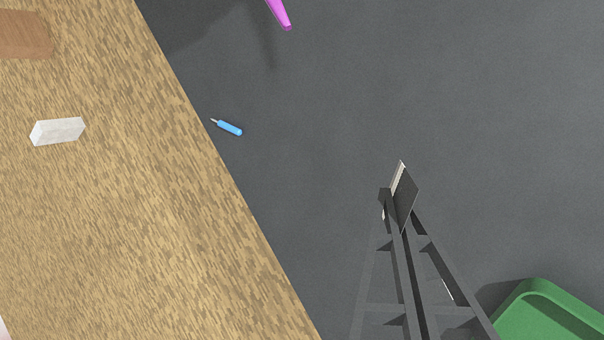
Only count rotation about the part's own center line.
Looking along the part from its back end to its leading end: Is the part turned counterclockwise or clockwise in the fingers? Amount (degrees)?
Clockwise, 15°
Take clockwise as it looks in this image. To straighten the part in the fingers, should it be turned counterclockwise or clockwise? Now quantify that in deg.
Counterclockwise, 15°
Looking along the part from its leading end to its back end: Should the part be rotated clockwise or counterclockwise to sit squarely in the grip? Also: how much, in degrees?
Clockwise, 15°
